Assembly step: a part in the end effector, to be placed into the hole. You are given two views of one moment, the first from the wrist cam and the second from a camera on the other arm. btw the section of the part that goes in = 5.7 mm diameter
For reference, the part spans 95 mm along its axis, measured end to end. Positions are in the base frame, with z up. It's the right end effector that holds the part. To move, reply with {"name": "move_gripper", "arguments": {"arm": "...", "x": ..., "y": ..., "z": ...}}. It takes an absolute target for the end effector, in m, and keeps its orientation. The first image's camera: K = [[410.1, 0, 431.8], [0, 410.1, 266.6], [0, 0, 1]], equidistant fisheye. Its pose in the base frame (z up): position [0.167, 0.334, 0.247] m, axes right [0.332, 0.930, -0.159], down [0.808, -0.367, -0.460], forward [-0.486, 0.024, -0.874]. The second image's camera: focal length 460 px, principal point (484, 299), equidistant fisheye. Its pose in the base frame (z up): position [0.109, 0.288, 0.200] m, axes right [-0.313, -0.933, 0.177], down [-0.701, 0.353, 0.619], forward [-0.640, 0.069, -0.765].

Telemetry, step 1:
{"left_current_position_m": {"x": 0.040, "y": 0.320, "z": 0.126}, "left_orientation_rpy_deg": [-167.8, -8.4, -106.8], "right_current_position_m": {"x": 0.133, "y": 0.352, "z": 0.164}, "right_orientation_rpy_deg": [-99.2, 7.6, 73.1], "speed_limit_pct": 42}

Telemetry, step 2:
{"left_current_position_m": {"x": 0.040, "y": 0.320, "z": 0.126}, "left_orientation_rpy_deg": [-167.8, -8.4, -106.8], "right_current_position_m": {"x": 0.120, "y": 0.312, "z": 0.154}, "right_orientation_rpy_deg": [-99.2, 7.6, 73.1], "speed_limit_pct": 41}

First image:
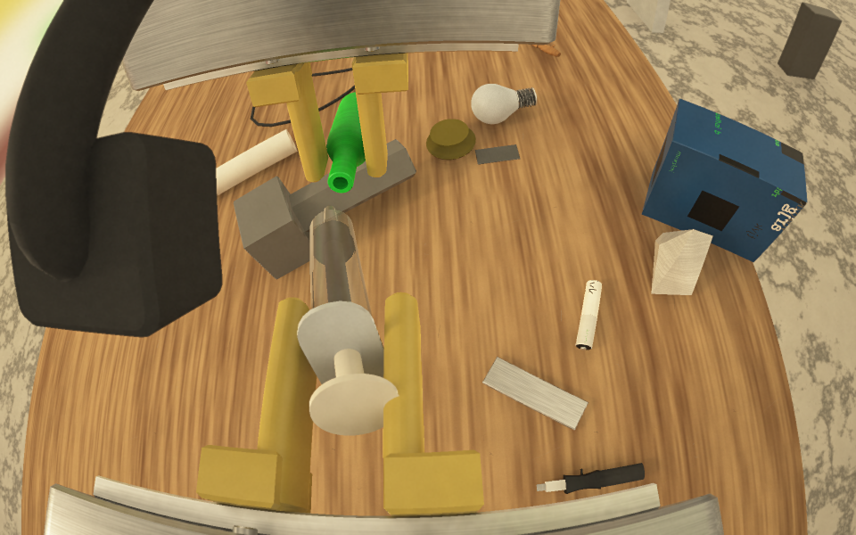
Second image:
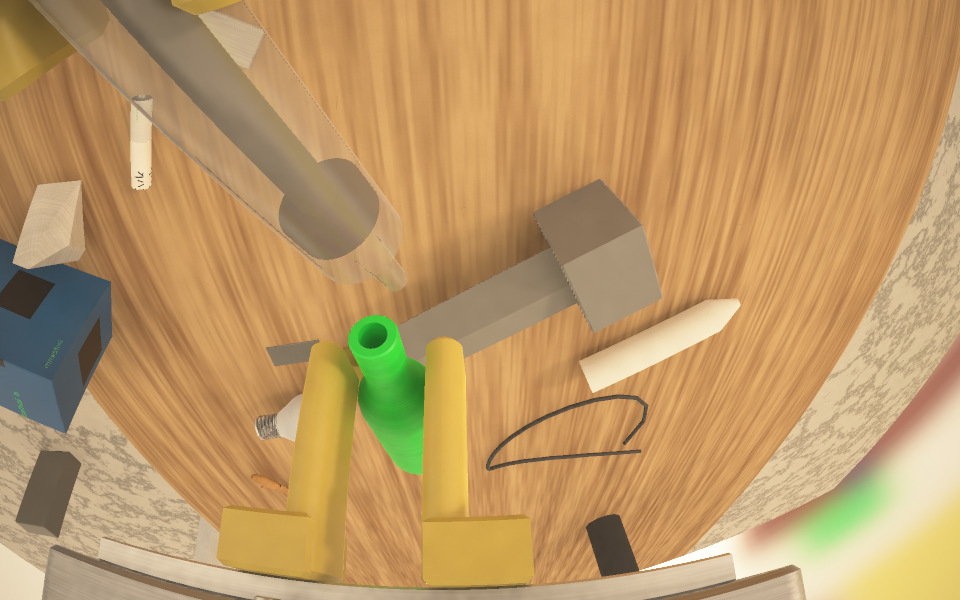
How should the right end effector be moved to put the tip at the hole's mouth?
{"name": "move_gripper", "arguments": {"arm": "right", "x": 0.115, "y": 0.320, "z": 0.161}}

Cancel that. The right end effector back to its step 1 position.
{"name": "move_gripper", "arguments": {"arm": "right", "x": 0.133, "y": 0.352, "z": 0.164}}
